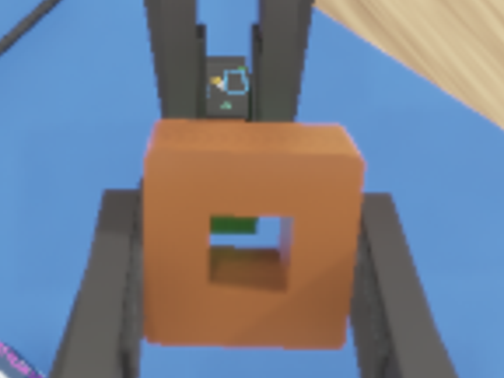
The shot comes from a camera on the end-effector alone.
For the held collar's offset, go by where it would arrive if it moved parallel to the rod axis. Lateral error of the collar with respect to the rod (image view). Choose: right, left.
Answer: Right

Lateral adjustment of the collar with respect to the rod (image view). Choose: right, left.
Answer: Left

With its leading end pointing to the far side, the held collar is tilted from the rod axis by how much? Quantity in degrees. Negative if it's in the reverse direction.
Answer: 0.7

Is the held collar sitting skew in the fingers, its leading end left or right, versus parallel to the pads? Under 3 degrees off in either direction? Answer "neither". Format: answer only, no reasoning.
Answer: neither

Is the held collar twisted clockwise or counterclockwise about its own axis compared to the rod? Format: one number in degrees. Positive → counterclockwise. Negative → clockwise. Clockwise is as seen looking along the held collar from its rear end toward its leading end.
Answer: -1.0

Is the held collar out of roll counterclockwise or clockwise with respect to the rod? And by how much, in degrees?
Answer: clockwise, 1.0 degrees
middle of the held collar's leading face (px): (244, 212)
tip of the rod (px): (233, 212)
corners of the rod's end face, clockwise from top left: (213, 192), (255, 193), (253, 232), (212, 231)
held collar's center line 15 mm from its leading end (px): (249, 253)
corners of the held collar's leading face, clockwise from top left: (152, 118), (346, 124), (329, 299), (152, 294)
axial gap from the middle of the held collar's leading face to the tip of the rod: 0.4 mm
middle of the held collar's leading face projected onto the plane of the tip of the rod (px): (244, 211)
